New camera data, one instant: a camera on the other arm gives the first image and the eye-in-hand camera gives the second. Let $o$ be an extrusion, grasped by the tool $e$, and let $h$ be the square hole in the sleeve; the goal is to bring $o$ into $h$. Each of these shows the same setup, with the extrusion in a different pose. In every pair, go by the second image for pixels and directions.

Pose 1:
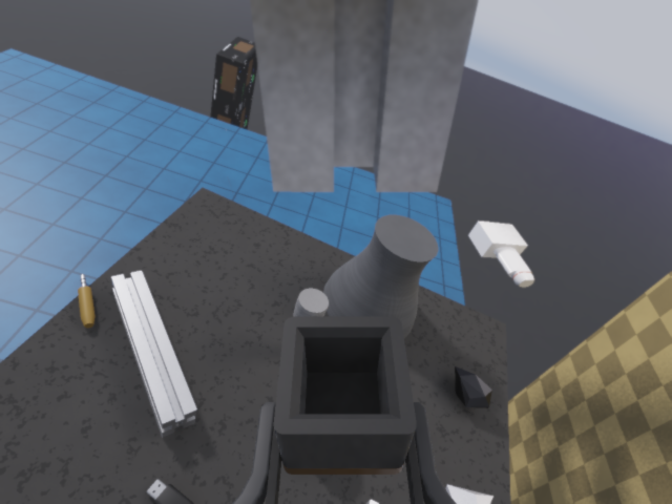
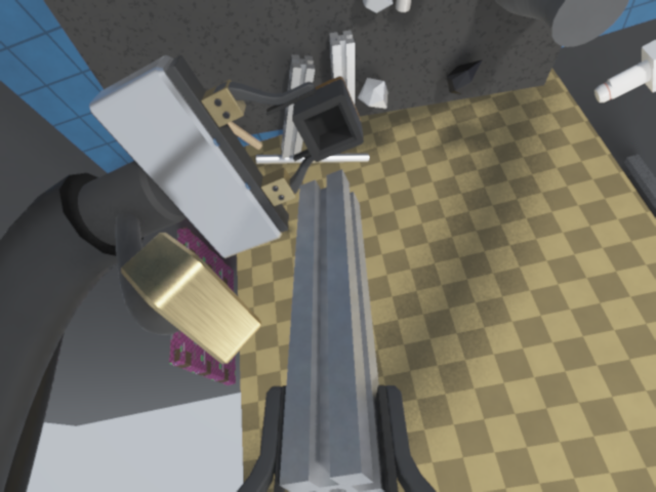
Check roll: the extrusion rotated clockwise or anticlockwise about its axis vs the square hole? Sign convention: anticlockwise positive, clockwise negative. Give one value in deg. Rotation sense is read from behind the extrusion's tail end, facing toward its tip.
0.0
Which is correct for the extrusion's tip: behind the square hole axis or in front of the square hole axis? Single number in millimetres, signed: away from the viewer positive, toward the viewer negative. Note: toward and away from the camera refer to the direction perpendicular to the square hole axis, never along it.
0.1
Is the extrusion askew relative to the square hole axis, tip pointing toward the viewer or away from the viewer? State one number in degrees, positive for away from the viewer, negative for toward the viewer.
-0.1
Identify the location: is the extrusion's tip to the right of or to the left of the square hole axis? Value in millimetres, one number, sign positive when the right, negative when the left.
0.0
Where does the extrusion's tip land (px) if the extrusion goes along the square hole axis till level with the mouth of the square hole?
[328, 130]

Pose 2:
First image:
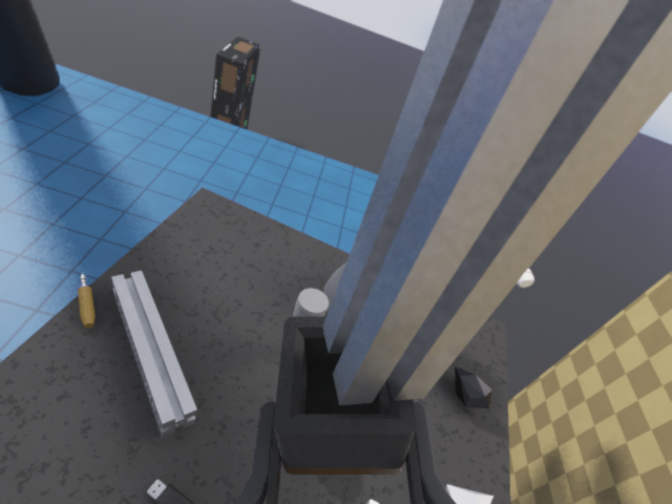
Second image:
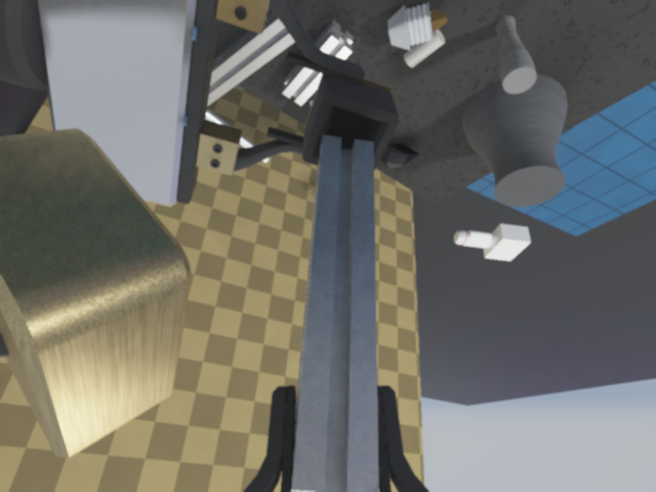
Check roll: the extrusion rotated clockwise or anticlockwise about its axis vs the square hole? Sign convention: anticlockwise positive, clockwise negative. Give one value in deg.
11.4
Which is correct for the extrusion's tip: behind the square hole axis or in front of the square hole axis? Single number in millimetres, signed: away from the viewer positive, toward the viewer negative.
5.7
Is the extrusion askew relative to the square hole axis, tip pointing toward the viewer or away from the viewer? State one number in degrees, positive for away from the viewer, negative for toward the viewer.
-12.6
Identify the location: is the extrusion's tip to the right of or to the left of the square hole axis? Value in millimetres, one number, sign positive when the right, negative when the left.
-2.7
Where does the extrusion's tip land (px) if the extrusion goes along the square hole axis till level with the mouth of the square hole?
[343, 152]

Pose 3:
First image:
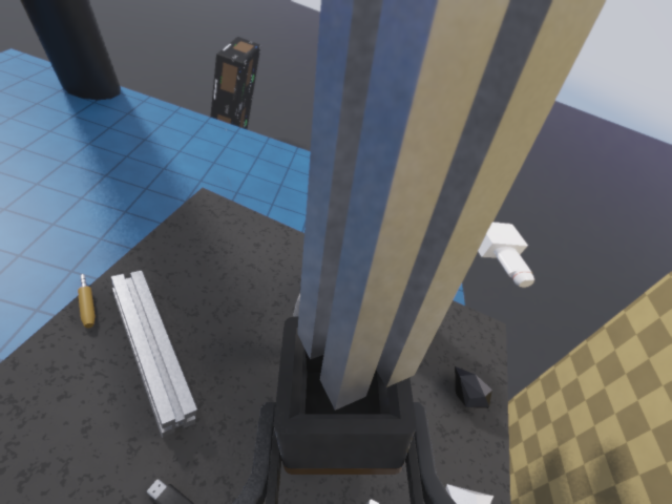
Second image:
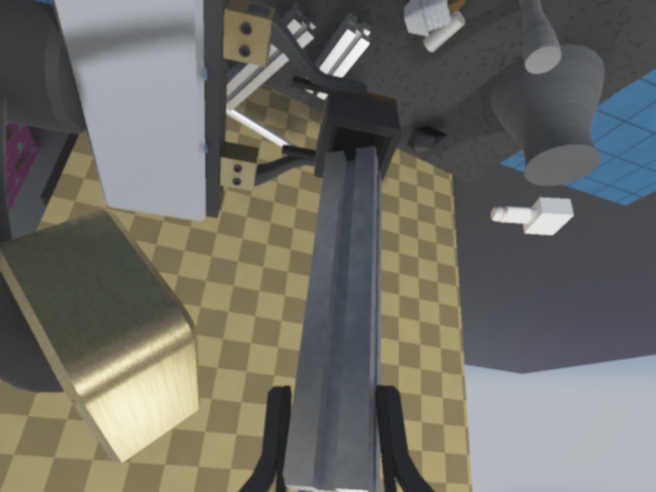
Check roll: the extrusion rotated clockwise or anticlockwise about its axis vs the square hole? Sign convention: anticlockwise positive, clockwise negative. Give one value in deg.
26.2
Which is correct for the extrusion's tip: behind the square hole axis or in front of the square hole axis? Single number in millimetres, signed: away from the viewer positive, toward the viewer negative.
2.2
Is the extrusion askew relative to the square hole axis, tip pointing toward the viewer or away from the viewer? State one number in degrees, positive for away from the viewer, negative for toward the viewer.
-5.1
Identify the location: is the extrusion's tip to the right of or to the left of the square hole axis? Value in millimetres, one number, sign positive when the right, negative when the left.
-0.6
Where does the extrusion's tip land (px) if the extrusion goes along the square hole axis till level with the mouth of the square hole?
[354, 159]

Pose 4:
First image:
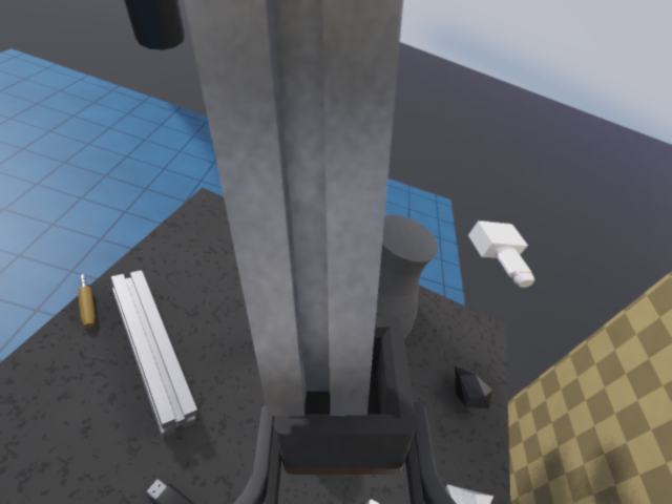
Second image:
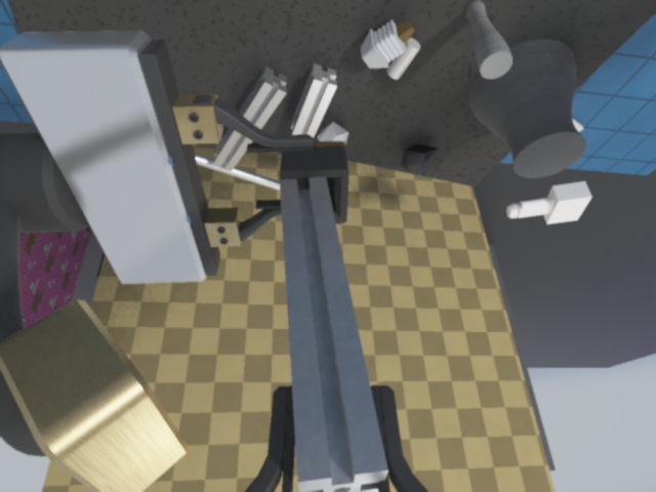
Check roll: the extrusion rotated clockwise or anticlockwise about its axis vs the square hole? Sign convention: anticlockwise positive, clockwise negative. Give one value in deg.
0.0
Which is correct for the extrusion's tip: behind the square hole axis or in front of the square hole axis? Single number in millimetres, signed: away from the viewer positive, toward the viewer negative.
-5.6
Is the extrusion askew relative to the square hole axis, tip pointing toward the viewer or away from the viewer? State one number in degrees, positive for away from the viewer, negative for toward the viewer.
0.5
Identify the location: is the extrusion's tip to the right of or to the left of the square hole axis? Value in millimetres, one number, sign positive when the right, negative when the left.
-5.1
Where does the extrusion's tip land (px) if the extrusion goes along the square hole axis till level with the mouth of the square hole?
[303, 188]

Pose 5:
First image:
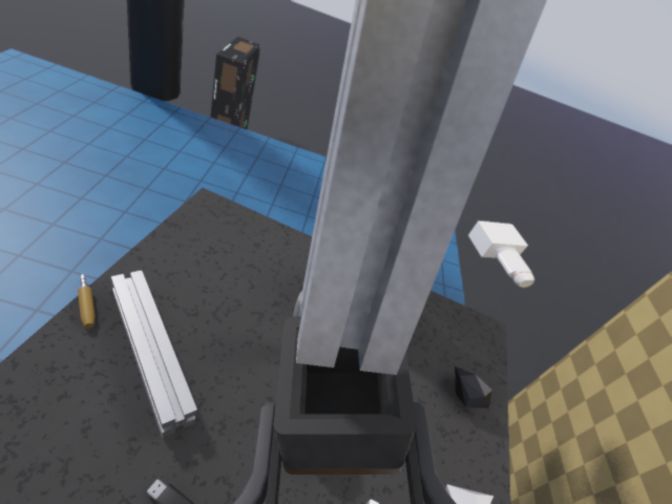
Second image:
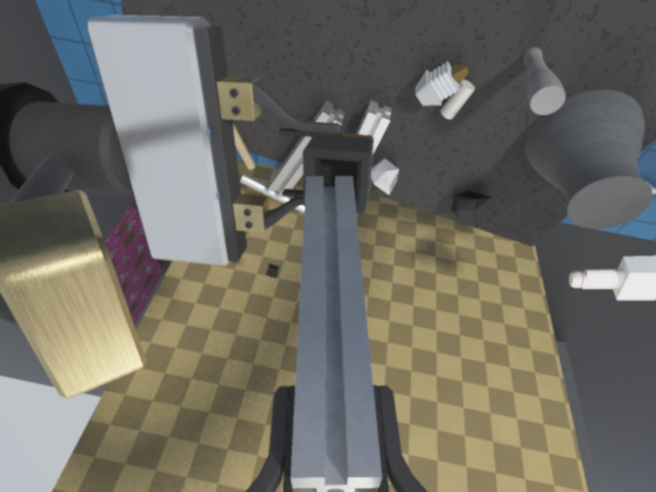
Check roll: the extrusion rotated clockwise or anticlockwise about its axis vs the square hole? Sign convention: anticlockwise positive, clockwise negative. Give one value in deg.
-0.3
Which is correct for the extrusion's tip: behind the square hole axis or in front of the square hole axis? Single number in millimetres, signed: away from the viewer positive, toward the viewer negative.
0.0
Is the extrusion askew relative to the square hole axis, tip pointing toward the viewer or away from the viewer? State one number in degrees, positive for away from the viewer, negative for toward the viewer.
-6.6
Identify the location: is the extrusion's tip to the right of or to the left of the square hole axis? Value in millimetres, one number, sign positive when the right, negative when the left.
-0.1
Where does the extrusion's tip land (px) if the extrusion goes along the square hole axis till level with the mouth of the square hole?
[334, 181]

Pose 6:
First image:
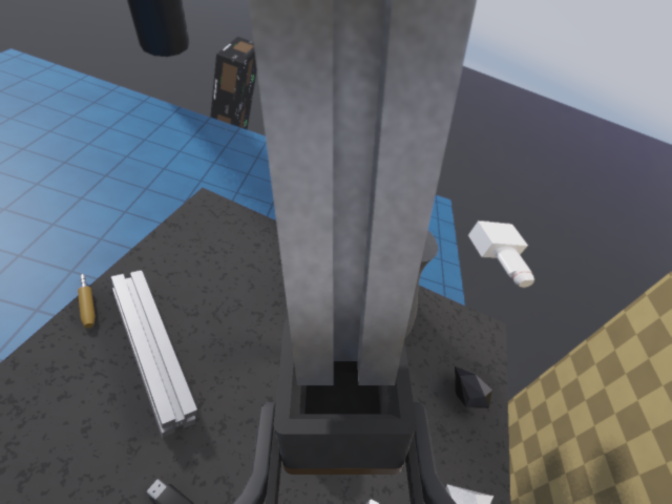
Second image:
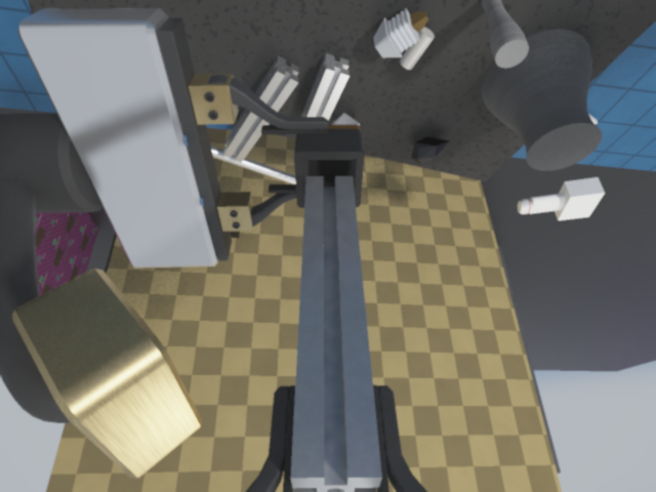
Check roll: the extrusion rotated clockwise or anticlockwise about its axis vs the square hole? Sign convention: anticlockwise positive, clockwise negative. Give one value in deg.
0.0
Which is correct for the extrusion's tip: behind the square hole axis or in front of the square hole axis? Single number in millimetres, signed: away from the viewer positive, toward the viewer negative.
0.0
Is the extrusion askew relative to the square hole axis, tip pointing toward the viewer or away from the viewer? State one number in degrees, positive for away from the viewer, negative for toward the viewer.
0.0
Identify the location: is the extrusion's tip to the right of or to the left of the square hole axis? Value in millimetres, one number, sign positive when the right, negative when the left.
0.0
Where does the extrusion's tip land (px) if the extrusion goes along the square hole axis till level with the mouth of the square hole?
[328, 181]
